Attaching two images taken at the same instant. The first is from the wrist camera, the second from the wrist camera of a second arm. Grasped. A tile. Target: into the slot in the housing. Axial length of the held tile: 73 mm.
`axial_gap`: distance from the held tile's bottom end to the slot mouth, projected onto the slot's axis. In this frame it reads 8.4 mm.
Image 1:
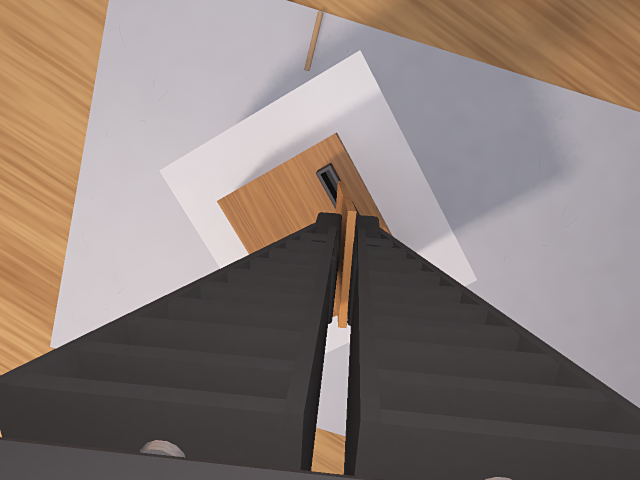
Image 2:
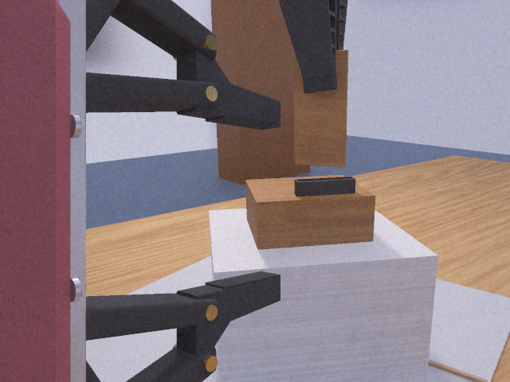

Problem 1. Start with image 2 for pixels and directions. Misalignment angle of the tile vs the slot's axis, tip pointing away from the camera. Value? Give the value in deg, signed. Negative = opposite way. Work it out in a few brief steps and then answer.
If it were straight, the tile would be seen about 79° from end-on
It's seen about 76° from end-on
Its back end leans 79 - 76 = 3° toward the camera, so its tip points away from the camera
Answer: 3

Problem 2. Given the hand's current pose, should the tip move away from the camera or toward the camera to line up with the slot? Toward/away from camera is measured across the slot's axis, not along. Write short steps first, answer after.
Tip at (319, 165), slot at (325, 179)
Gap along the axis ≈ 8.4 mm
Pushed straight in, it lands at (319, 177)
Its miss has a component of 1.2 px away from the camera
Scale that way ≈ 0.33 px/mm
Offset = 1.2 / 0.33 = 3.6 mm
Answer: toward

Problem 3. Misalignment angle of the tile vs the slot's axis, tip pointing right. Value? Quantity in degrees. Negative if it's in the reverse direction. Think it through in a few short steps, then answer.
Tip at (319, 165)
30 mm back along its center line: (319, 120)
If it were straight, that would be at (320, 120)
The difference has a component of 0.5 px left
At about 1.56 px/mm, that's 0.5 / 1.56 = 0.3 mm
Its back end leans asin(0.3 / 30) = 1° that way, so its tip points right
Answer: 1

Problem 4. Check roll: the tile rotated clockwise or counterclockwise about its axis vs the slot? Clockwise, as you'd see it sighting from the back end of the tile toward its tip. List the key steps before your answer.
Across its tip, its midline runs from (295, 163) to (345, 167)
Matched to the slot, that would run from (294, 167) to (344, 163)
So it's rolled about 33° clockwise
Answer: clockwise
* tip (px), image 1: (337, 220)
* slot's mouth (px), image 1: (344, 207)
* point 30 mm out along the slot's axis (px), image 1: (343, 221)
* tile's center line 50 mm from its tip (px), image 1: (343, 250)
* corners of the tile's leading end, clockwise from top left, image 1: (337, 181), (343, 181), (337, 259), (332, 259)
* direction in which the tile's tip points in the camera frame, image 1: [0.00, -0.24, 0.97]
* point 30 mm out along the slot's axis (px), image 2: (325, 133)
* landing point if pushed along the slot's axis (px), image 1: (338, 217)
